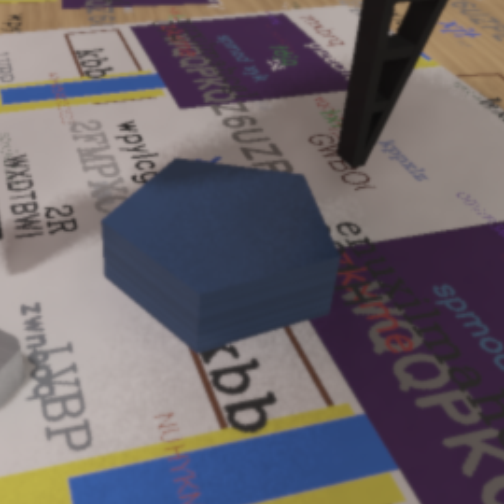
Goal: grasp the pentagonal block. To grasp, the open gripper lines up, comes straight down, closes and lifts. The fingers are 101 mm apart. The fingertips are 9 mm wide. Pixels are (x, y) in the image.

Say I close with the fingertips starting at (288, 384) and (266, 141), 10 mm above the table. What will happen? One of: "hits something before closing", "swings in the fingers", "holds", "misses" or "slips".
holds
